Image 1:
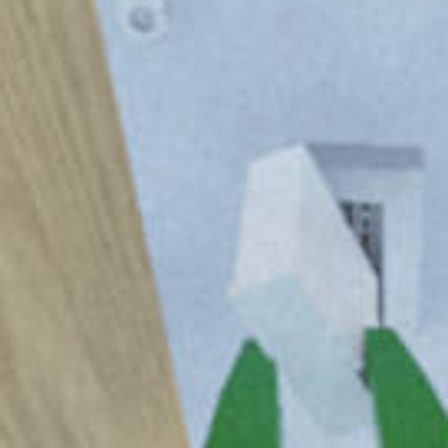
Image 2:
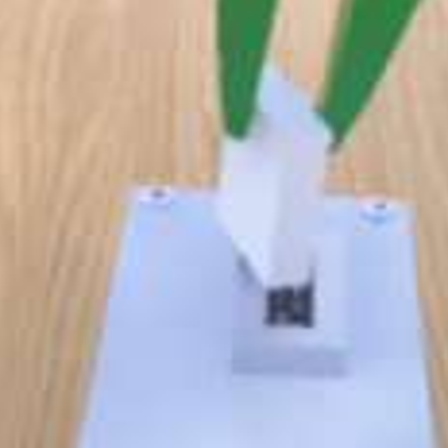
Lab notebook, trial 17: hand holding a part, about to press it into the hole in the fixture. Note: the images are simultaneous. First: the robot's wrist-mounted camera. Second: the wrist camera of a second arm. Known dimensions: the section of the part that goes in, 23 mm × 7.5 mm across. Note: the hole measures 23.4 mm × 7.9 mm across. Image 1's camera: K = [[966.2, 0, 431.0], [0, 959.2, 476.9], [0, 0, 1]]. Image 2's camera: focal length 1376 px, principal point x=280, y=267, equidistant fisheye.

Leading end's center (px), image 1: x=316, y=223
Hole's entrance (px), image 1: x=355, y=273
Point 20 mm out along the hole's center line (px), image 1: x=349, y=368
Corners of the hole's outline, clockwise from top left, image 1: x=324, y=201, x=384, y=202, x=383, y=336, x=330, y=335
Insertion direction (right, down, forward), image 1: [-0.01, -0.75, 0.66]
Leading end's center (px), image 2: x=261, y=249
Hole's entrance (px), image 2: x=291, y=284
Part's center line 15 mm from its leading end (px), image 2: x=270, y=172
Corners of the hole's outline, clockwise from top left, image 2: x=268, y=244, x=314, y=246, x=315, y=328, x=265, y=325
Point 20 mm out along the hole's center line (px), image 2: x=298, y=178
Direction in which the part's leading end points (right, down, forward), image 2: [-0.10, 0.83, 0.55]
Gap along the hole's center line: 0.001 m
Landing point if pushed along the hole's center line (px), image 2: x=261, y=253
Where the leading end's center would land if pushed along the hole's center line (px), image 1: x=317, y=220
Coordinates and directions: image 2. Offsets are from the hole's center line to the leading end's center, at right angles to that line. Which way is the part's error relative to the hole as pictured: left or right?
Left
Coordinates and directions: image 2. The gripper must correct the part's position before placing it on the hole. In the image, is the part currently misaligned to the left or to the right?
To the left
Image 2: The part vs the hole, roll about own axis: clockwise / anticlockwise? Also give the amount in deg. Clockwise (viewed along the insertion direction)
24 degrees anticlockwise
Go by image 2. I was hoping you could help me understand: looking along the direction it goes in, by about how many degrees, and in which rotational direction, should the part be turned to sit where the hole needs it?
24° clockwise
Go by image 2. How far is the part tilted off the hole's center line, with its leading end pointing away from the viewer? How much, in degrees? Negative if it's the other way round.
-1
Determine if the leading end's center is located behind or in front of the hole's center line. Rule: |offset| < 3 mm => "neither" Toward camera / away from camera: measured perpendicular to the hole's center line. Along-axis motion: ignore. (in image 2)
Behind
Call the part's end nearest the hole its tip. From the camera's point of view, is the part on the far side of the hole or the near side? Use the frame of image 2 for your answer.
The far side
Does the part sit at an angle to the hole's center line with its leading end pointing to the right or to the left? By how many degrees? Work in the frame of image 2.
3 degrees left
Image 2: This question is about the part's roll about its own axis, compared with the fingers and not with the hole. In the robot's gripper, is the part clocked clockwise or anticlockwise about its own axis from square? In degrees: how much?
22 degrees anticlockwise
